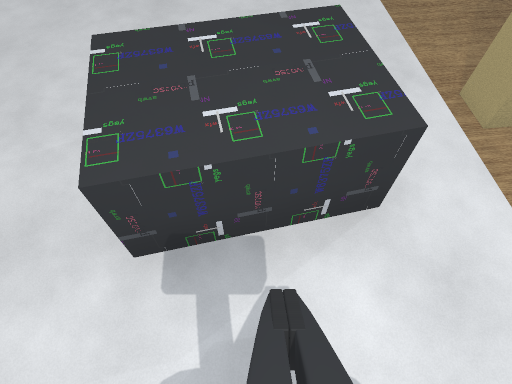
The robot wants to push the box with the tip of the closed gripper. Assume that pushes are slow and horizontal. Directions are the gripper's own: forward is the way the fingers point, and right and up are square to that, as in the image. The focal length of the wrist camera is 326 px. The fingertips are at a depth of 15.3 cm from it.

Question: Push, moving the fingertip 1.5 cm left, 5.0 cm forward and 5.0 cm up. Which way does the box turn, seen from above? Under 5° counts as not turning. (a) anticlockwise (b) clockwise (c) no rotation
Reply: c

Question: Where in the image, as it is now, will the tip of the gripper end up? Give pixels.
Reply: (250, 183)

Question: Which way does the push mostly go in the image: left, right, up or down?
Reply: up
